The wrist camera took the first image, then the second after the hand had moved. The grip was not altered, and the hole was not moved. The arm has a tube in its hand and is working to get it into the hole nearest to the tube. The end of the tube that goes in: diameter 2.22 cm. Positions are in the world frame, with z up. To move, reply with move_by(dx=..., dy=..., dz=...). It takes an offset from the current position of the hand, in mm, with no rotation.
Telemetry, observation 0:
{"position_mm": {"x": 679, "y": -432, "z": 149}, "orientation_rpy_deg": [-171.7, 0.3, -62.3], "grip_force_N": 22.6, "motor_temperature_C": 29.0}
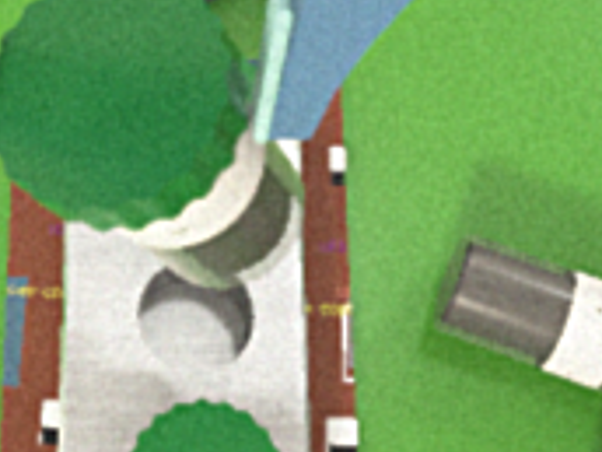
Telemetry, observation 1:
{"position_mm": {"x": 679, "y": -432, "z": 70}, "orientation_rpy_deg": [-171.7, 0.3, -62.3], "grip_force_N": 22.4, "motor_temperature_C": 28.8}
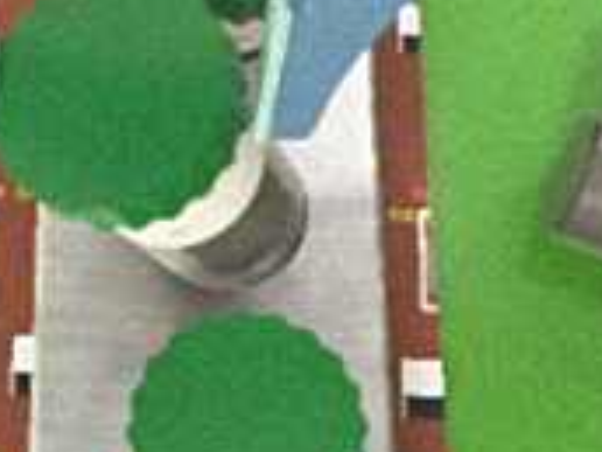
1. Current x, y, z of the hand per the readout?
{"x": 679, "y": -432, "z": 70}

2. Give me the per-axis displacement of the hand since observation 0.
{"x": 0, "y": 0, "z": -79}
